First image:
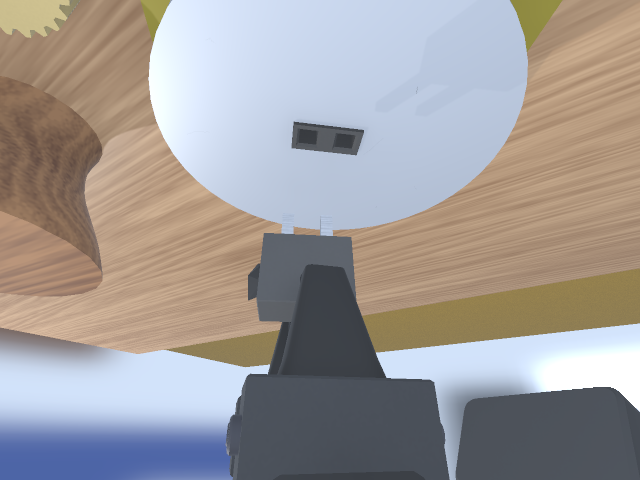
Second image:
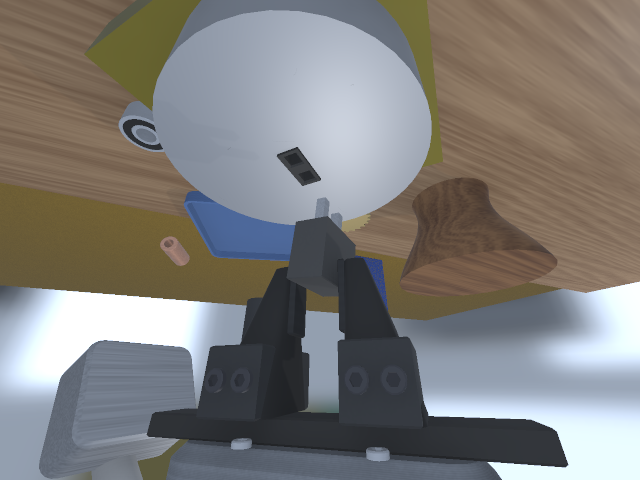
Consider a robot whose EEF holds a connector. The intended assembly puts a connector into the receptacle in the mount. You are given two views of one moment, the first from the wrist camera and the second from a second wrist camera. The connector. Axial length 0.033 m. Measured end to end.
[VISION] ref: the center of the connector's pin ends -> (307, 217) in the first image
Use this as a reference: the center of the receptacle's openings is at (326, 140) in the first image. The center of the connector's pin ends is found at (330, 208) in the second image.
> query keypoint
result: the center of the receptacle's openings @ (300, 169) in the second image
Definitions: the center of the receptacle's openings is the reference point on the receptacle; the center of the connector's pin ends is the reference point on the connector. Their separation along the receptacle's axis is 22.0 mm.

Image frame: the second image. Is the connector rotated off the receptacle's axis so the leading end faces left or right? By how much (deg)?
right, 6°
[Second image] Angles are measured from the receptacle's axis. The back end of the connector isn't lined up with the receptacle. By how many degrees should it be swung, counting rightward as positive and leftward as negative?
+6°
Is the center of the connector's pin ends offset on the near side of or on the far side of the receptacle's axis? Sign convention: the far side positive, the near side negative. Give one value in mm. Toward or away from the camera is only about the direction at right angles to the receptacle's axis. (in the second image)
-2
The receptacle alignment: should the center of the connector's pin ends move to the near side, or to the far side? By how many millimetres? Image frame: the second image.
far side, 2 mm
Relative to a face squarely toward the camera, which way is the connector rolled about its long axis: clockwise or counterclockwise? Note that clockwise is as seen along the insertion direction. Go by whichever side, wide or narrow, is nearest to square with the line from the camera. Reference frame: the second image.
counterclockwise
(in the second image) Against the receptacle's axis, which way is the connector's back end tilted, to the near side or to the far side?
far side
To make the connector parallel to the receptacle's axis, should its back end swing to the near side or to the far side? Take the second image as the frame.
near side
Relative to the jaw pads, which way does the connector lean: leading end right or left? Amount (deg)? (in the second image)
right, 6°
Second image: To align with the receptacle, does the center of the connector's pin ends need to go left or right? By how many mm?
left, 13 mm
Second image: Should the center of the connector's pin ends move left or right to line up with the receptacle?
left
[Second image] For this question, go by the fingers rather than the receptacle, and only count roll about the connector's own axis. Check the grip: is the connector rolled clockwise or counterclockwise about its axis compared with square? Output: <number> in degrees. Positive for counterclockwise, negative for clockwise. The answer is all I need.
9
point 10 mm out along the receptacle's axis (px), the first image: (326, 164)
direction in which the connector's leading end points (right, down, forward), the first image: [-0.01, -0.81, 0.59]
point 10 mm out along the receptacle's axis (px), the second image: (299, 186)
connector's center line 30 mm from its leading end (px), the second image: (323, 280)
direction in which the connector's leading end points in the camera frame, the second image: [0.09, -0.89, 0.44]
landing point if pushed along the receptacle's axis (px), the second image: (329, 166)
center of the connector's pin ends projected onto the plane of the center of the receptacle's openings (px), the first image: (309, 165)
